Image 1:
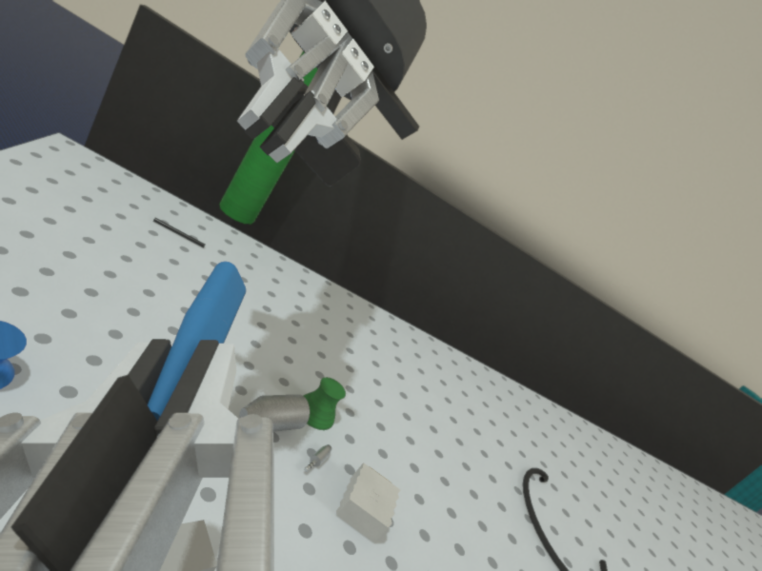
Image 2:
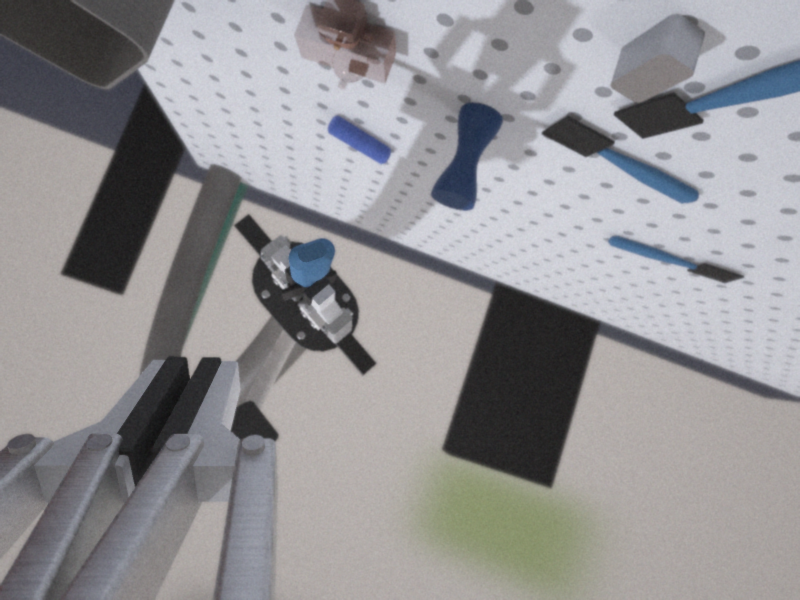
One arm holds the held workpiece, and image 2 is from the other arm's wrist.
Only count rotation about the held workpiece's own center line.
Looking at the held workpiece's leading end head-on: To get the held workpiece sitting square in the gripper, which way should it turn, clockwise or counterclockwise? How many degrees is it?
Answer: 19.5 degrees counterclockwise
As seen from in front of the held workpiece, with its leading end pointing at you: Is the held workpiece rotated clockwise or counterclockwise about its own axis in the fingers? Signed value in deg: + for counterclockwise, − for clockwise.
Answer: -19.5
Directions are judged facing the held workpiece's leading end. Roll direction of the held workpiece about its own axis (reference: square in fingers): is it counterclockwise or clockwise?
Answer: Clockwise
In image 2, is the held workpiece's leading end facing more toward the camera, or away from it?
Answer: Toward
